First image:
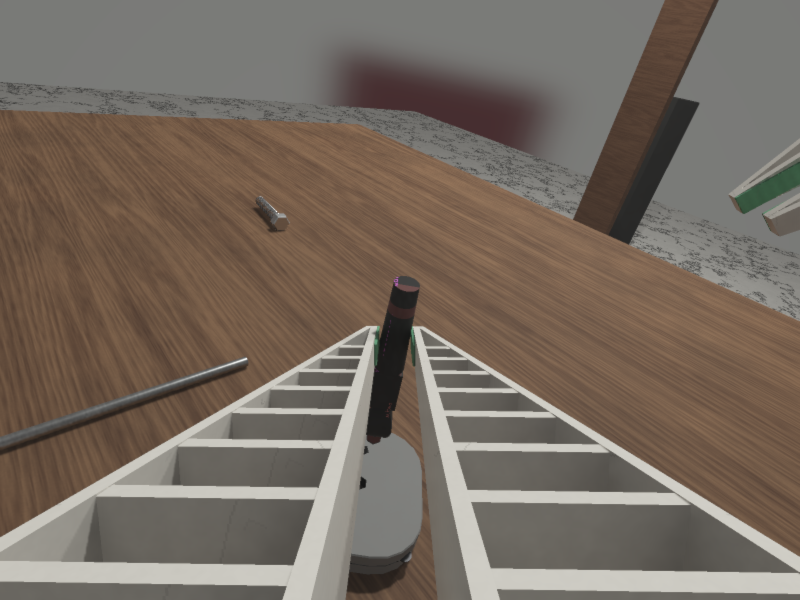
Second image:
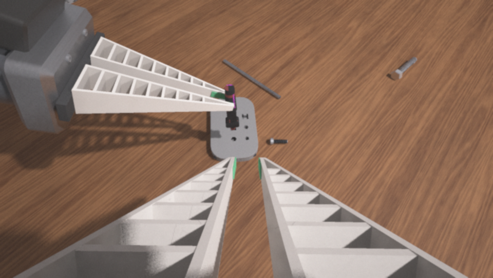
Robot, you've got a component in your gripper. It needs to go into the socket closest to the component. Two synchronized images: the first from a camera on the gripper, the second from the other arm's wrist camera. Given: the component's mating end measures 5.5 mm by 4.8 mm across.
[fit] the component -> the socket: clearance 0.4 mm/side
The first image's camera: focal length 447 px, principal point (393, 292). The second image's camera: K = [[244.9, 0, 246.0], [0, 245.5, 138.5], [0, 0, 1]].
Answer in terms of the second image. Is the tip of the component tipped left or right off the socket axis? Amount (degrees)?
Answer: right, 1 deg

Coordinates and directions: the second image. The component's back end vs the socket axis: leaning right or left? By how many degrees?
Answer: left, 1 deg

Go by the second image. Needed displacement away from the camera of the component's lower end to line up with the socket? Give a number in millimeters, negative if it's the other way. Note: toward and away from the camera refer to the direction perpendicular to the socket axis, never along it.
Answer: 1.3

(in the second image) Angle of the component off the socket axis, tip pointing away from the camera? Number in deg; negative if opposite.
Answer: -1

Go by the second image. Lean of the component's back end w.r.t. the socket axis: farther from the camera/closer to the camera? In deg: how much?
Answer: farther, 1 deg
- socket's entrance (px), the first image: (358, 482)
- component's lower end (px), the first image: (373, 439)
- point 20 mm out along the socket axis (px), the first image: (367, 446)
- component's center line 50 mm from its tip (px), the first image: (398, 321)
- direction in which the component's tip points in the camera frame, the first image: [-0.17, 0.84, 0.51]
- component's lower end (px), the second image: (232, 128)
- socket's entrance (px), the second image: (233, 139)
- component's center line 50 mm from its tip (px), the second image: (230, 97)
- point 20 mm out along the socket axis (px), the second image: (233, 129)
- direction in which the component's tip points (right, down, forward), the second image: [0.00, 0.51, 0.86]
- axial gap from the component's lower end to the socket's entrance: 24.3 mm
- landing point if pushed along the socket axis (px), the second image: (233, 140)
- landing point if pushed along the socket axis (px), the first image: (362, 483)

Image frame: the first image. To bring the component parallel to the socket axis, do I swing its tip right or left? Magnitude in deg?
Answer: left, 1 deg
